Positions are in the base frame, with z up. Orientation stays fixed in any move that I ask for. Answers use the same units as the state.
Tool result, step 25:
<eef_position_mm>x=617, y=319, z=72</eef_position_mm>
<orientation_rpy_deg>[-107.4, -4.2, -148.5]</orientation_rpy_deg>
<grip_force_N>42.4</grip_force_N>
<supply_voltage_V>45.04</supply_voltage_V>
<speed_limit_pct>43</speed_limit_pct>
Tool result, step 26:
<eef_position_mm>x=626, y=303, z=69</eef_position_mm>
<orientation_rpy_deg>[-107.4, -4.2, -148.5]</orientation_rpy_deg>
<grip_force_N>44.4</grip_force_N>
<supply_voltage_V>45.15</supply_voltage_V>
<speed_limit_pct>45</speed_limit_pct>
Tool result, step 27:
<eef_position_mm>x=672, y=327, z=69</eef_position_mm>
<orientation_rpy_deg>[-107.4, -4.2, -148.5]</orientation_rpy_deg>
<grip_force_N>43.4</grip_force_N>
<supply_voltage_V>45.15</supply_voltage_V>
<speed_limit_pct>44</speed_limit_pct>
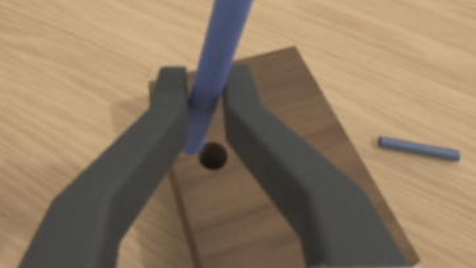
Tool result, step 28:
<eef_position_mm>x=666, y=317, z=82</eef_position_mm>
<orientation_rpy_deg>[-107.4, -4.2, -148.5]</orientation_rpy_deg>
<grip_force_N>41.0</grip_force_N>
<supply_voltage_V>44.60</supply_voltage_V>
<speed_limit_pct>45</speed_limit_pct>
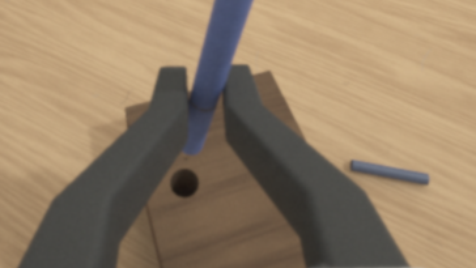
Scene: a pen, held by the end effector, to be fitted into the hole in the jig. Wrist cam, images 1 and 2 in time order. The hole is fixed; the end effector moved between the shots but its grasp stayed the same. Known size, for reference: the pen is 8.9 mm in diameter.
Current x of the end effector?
666 mm

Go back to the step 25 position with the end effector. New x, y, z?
x=617, y=319, z=72
